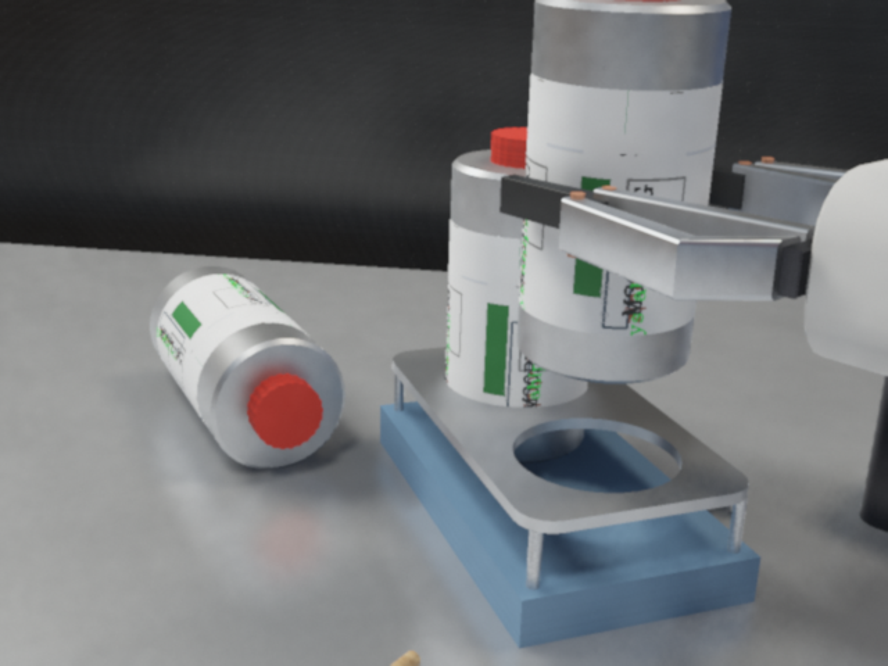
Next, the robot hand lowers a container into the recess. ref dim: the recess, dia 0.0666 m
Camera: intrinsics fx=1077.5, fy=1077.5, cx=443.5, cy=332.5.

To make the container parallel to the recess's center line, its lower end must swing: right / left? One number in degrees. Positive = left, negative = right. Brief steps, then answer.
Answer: Lower end at [602, 350]
50 mm back along its center line: [612, 224]
If it were straight, that would be at [612, 222]
The difference has a component of 0.3 px right
At about 2.77 px/mm, that's 0.3 / 2.77 = 0.1 mm
Its upper end leans asin(0.1 / 50) = 0° that way
=> 0
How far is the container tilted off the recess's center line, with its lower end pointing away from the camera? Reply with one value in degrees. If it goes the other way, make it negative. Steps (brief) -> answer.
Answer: If it were straight, the container would be seen about 70° from end-on
It's seen about 68° from end-on
Its upper end leans 70 - 68 = 2° toward the camera, so its lower end points away from the camera
=> 2
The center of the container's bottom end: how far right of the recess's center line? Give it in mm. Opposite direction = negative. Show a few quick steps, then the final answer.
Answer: Lower end at [602, 350], recess at [596, 453]
Gap along the axis ≈ 43.9 mm
Pushed straight in, it lands at [593, 454]
Its miss has a component of 3.1 px left
Scale that way ≈ 2.55 px/mm
Offset = 3.1 / 2.55 = 1.2 mm
=> -1.2
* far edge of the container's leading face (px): [604, 322]
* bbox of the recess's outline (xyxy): [512, 418, 681, 492]
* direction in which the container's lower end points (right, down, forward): [-0.03, 0.93, 0.37]
